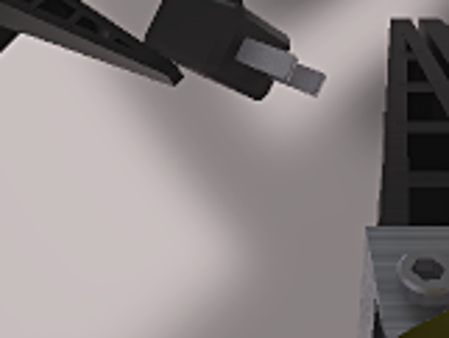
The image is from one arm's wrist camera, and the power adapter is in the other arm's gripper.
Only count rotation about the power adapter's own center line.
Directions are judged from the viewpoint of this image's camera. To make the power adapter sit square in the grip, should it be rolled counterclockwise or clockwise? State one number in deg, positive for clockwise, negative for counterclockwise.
20
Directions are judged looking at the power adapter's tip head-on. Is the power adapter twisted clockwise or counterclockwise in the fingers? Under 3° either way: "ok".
Counterclockwise
